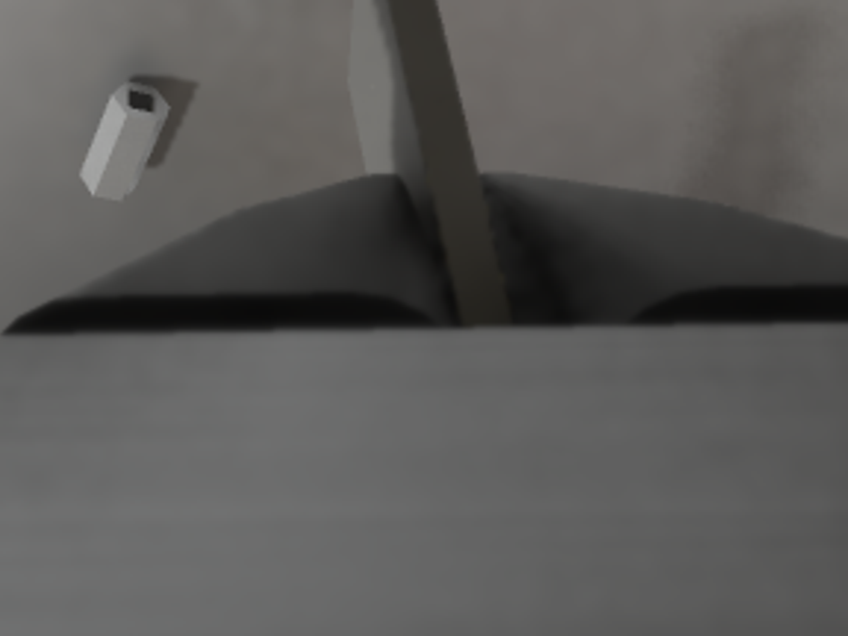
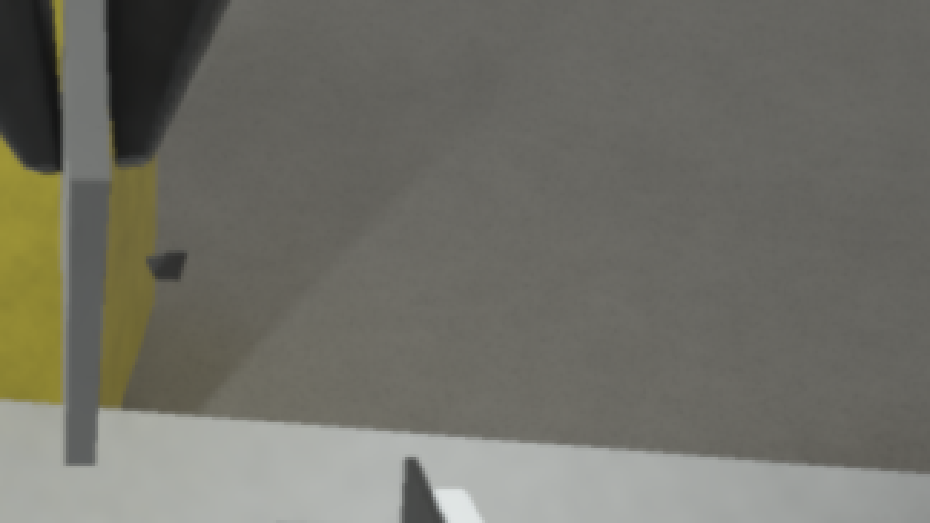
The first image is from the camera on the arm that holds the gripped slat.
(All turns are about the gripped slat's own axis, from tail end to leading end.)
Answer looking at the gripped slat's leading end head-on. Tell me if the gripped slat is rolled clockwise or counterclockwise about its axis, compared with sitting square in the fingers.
Clockwise
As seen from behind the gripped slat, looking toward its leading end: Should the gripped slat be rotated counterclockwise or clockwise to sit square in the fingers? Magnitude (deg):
Clockwise, 9.1°
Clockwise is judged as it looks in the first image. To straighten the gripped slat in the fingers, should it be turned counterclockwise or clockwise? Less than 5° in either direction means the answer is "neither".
Clockwise
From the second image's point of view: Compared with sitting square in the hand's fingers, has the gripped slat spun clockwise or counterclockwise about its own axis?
Clockwise
